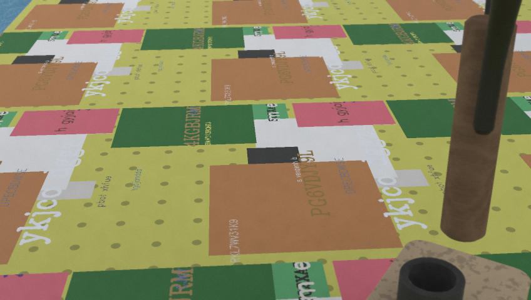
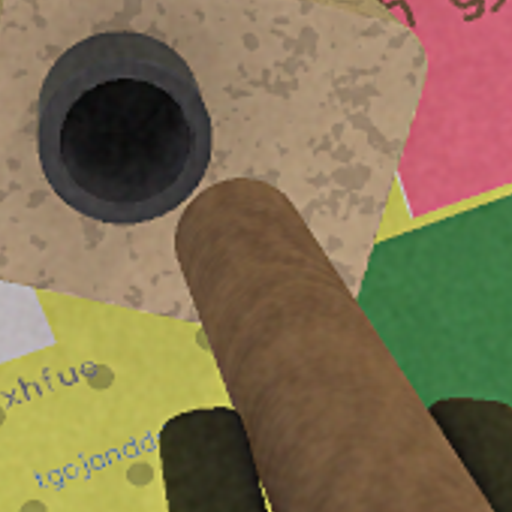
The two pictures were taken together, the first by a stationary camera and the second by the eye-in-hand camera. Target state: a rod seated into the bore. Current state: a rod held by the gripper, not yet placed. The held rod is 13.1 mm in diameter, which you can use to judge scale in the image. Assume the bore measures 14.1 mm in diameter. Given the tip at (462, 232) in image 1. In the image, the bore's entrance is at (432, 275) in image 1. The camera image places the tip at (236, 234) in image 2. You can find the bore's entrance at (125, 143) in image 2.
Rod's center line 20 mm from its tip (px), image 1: (470, 172)
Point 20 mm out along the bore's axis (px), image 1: (440, 217)
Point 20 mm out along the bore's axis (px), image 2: (137, 211)
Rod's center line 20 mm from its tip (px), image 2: (278, 318)
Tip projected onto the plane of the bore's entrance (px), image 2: (225, 202)
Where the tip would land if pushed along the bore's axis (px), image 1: (458, 258)
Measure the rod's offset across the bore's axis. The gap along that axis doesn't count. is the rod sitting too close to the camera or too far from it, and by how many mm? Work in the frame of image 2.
too far from the camera, 9.5 mm
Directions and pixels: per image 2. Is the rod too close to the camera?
No.
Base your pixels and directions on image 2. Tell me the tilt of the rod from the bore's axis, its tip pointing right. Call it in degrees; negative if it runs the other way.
-3
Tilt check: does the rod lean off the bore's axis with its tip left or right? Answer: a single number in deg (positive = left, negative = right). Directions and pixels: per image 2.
3
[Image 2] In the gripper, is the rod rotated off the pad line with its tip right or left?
Left
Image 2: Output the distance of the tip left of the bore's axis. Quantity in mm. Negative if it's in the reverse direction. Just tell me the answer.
-8.7
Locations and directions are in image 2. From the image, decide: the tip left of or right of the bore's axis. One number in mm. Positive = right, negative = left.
8.7
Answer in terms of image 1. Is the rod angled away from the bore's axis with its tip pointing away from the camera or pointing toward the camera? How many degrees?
3° toward
